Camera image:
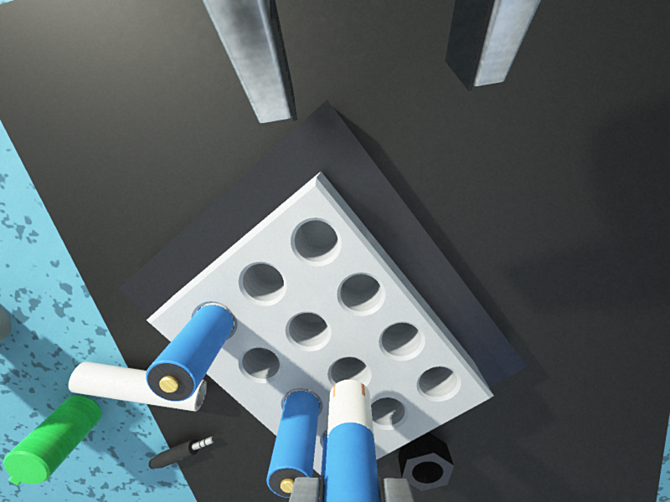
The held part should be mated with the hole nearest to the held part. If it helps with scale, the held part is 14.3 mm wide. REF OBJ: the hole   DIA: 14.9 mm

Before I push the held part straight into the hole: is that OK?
Yes. It's lined up and straight, so guide it straight in.
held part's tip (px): (350, 395)
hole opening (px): (349, 374)
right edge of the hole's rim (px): (368, 374)
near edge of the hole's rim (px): (349, 359)
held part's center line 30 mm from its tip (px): (351, 478)
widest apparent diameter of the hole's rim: 38 px
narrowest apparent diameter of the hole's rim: 31 px
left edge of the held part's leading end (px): (330, 395)
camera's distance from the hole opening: 13.4 cm
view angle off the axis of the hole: 40°
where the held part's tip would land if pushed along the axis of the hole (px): (349, 374)
